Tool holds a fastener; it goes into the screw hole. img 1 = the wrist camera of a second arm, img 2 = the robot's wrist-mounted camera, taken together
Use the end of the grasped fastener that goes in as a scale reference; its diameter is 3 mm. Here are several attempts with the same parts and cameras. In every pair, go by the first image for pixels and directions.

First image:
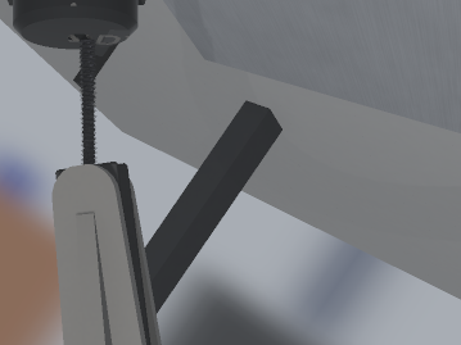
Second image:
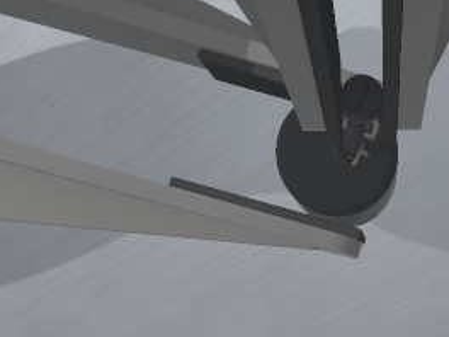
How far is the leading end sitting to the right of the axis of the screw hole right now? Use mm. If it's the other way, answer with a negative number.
1
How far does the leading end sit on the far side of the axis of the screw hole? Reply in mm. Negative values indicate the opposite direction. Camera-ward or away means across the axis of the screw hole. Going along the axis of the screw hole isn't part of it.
1
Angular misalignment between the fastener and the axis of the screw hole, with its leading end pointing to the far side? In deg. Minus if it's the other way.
-6
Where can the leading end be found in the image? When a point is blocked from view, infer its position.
(87, 40)
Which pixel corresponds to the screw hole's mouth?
(79, 37)

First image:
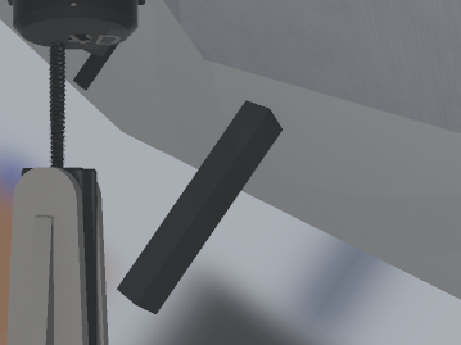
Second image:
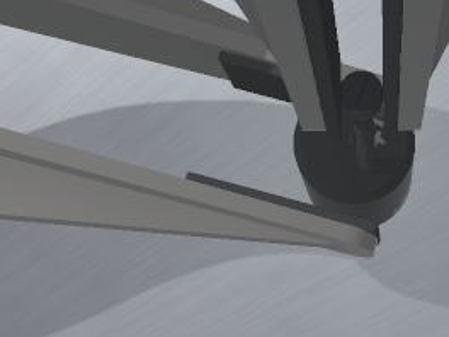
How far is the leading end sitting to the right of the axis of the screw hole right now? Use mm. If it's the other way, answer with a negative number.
-4
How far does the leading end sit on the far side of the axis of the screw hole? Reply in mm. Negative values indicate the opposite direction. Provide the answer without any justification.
2
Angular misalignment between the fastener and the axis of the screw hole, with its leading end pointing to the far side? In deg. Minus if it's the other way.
0
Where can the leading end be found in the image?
(57, 43)
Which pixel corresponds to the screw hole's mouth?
(79, 37)

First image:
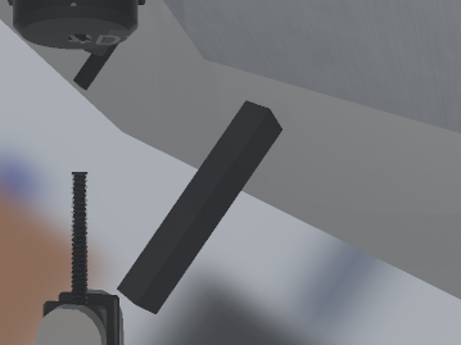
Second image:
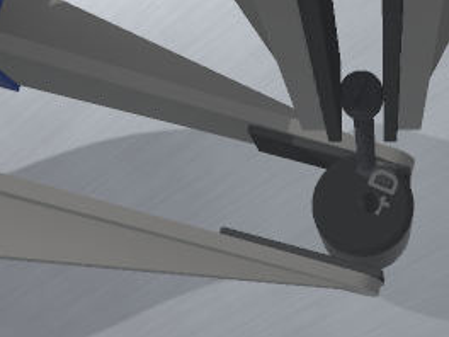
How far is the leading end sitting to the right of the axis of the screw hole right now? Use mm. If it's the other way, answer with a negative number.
0
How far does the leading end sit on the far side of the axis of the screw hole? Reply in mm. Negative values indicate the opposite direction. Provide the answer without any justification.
0
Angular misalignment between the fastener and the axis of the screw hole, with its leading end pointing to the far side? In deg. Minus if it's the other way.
0
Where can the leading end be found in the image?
(79, 171)
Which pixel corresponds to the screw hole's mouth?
(79, 37)

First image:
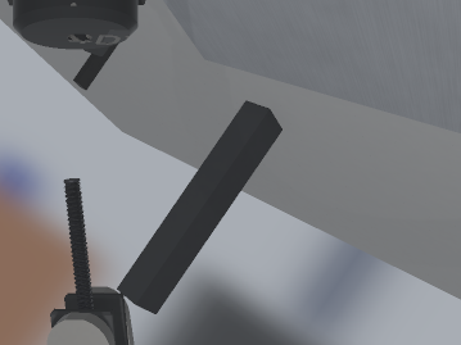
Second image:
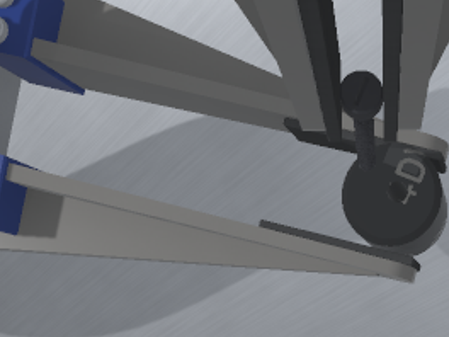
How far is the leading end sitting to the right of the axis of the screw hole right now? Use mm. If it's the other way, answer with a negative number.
-1
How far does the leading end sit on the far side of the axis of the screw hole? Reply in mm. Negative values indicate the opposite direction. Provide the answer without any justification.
-1
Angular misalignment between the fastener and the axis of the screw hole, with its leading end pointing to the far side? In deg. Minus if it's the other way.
-8
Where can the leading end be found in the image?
(71, 179)
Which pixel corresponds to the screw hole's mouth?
(79, 37)
